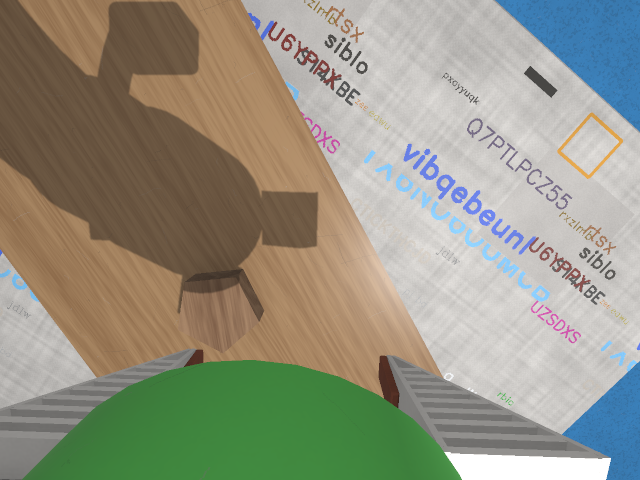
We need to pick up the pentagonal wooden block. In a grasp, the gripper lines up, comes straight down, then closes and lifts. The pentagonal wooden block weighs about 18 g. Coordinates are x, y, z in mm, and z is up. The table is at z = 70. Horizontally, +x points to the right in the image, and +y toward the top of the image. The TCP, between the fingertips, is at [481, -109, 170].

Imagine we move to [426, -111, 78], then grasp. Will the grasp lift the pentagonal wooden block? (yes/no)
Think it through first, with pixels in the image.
Open fingertips: [170, 282] and [268, 285]
Their height above the table: 8 mm
Way in: clear.
The fingers overlap it by 9 mm from their tips.
Width at the pads: 37 mm
Once gripped, the pads press on it about 20° from head-on.
Weight: about 18 g
Center of mass: [220, 307], 16 mm horizontally from the middle of where it's gripped
The pads can hold that.
Answer: yes

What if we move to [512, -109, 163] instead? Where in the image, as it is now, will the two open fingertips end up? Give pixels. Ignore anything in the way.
[293, 351] and [460, 357]

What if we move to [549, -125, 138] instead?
[379, 355] and [516, 360]

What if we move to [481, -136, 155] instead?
[221, 400] and [370, 406]

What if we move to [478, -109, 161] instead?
[203, 347] and [366, 353]
